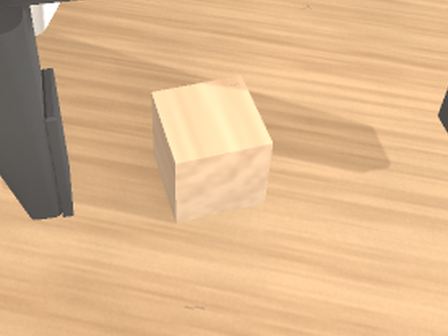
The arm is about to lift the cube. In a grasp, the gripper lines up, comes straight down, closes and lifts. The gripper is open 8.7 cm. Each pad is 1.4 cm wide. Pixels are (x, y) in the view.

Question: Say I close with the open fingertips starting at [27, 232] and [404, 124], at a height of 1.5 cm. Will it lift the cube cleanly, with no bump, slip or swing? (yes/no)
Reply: yes
